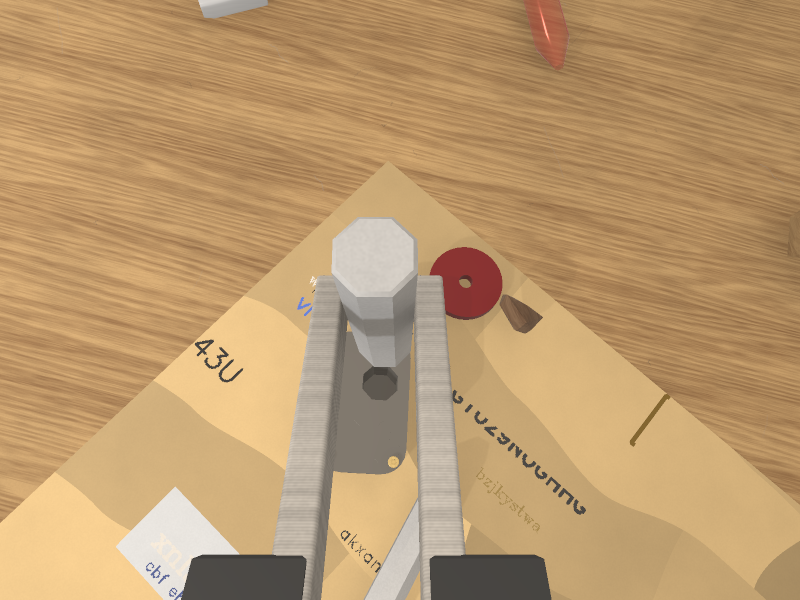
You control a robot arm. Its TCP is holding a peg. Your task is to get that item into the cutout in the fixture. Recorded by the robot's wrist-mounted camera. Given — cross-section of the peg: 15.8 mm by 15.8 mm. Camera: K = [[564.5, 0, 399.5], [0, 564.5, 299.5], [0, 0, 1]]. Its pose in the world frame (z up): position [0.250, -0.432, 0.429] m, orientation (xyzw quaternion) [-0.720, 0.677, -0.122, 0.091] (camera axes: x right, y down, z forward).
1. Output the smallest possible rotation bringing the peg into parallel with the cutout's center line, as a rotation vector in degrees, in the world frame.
[3, 1, 0]
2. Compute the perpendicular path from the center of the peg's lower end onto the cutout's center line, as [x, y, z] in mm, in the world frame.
[1.5, -0.1, 0.0]
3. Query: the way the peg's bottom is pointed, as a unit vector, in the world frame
[0.02, -0.05, -1.00]
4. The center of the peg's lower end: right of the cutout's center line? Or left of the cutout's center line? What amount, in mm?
0.1 mm left
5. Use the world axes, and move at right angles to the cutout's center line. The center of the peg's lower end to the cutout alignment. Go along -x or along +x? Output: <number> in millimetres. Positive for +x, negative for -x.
1.5
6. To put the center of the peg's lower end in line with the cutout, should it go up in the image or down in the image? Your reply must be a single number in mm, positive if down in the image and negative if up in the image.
-1.5
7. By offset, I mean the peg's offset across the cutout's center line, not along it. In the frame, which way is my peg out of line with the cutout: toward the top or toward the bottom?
bottom
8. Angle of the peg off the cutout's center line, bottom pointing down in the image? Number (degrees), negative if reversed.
-1
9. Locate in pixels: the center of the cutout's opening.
(380, 382)
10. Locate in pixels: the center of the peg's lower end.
(385, 342)
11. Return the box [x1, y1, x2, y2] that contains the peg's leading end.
[362, 320, 407, 364]
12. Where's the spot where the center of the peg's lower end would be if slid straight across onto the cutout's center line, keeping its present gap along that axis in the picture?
(385, 337)
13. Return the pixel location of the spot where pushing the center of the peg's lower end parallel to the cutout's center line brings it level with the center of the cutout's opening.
(379, 385)
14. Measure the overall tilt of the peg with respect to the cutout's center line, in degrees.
3
